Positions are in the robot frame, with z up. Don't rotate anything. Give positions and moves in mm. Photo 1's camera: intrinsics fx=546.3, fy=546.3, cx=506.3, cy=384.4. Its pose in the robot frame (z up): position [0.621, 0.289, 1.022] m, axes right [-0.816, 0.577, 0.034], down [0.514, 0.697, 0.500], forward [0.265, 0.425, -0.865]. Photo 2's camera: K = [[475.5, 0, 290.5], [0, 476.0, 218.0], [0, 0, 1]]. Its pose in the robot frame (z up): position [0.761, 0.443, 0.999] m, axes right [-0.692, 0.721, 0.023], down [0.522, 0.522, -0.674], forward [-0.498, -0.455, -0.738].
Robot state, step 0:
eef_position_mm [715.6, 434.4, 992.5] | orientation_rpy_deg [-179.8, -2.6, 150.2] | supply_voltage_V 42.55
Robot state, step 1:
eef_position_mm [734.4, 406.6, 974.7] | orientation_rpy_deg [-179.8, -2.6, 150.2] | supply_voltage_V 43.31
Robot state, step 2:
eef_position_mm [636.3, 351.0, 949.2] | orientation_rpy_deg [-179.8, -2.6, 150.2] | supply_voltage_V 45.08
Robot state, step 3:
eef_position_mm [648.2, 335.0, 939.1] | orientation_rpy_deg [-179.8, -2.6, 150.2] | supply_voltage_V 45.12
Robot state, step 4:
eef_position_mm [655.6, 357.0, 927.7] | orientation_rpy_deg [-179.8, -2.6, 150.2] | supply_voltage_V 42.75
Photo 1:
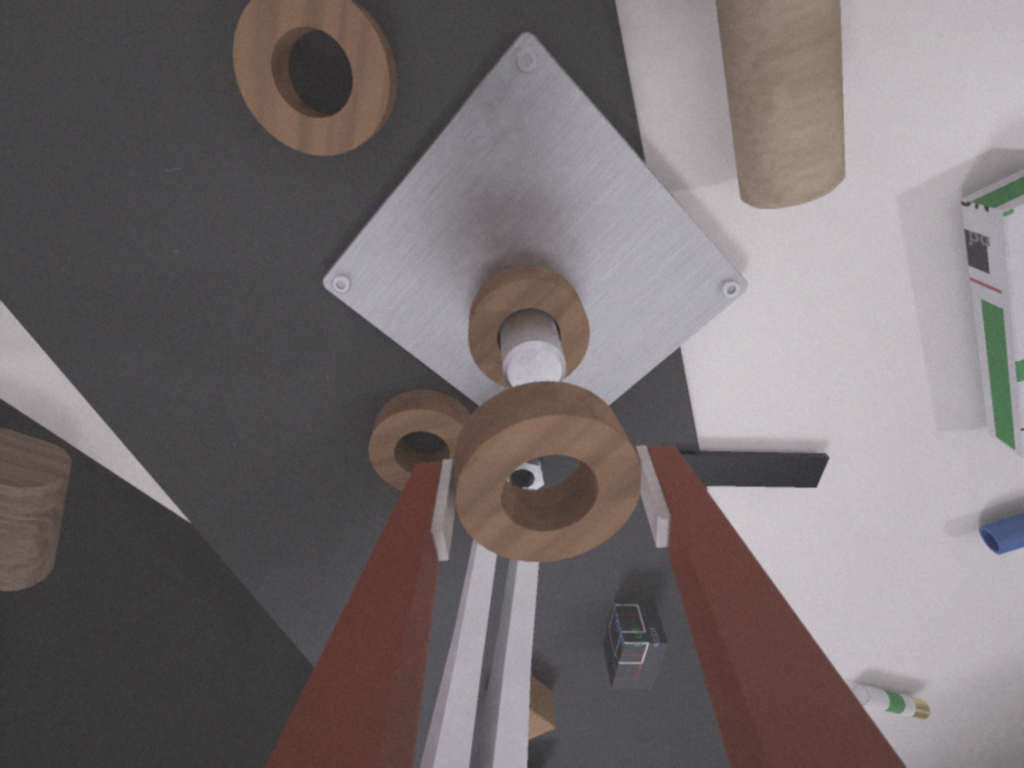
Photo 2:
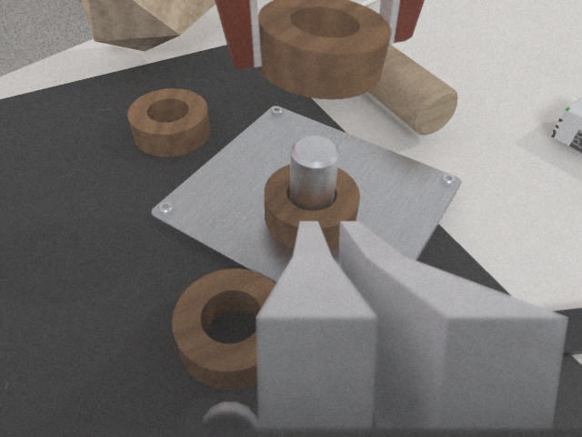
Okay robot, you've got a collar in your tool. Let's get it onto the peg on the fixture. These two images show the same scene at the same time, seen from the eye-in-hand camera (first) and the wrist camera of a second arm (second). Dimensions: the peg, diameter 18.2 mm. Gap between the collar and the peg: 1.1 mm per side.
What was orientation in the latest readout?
[-179.8, -2.6, 150.2]
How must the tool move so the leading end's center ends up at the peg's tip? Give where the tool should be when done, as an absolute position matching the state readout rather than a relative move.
[653.0, 356.1, 892.8]
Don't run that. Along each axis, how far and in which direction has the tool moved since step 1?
[-78.8, -49.6, -47.0]
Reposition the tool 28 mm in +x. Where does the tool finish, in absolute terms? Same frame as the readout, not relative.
[683.6, 357.0, 927.7]
